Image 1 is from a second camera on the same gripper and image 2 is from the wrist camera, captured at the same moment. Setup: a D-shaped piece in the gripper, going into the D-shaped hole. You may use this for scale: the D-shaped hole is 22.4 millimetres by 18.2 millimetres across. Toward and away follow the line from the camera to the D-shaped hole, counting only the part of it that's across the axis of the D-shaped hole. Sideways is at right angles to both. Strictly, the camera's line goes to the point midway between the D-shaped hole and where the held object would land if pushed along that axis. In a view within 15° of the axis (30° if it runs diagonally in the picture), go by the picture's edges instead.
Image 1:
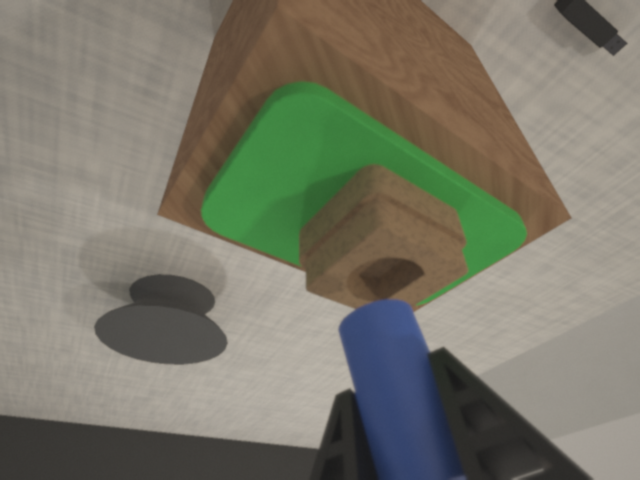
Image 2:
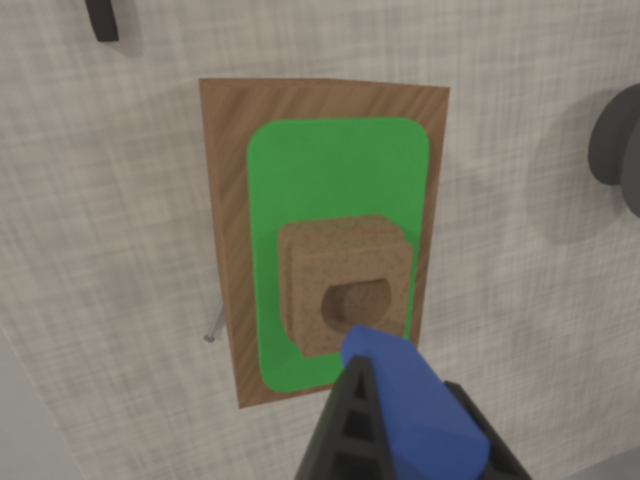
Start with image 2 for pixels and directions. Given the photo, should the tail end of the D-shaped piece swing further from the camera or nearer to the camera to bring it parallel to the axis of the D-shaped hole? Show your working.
Tip at (375, 350)
30 mm back along its center line: (420, 426)
If it were straight, that would be at (435, 440)
The difference has a component of 17.4 px nearer to the camera
At about 3.12 px/mm, that's 17.4 / 3.12 = 5.6 mm
Its tail end leans asin(5.6 / 30) = 11° that way, so its tip points further from the camera
=> Further

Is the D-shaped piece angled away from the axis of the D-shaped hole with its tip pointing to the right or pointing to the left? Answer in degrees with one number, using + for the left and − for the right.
-2

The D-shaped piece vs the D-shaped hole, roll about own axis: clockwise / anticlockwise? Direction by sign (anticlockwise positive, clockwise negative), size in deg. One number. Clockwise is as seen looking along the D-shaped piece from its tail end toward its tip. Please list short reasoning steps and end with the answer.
Across its tip, its midline runs from (364, 374) to (387, 325)
Matched to the D-shaped hole, that would run from (375, 375) to (376, 324)
So it's rolled about 23° clockwise
=> -23

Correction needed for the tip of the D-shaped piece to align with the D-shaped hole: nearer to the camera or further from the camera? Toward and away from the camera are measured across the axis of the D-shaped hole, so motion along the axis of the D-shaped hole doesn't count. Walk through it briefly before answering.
Image 2: tip at (375, 350), D-shaped hole at (357, 302)
Image 1: tip at (375, 321), D-shaped hole at (385, 281)
Let g be the gap along the axis, d the offset away from image 2's camera, and s the offset to the right in image 2
s ≈ -3.3 mm
In image 2 it looks 13.1 mm out along the axis: 0.62 g + 0.79 d + 0.02 s = 13.1
In image 1 it looks 9.7 mm out along the axis: 0.83 g - 0.15 d + 0.53 s = 9.7
Solving: g = 14.7 mm, d = 5.1 mm
=> Nearer
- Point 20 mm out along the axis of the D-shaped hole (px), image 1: (395, 346)
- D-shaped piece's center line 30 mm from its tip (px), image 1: (418, 446)
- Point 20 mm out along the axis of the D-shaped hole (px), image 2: (386, 343)
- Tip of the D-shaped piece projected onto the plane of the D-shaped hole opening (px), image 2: (355, 320)
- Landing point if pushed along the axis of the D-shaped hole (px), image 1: (369, 274)

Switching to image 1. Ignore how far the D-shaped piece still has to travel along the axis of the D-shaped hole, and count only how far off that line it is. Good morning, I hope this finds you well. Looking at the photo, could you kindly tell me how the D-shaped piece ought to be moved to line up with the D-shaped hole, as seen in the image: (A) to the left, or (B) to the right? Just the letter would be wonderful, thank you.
B

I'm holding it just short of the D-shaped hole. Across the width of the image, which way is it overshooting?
To the left.
